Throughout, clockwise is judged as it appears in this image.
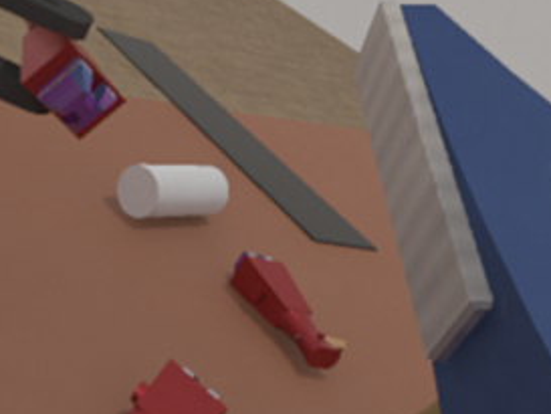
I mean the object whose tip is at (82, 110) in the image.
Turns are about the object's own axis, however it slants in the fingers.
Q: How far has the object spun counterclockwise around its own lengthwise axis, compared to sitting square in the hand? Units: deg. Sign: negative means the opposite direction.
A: -26.1
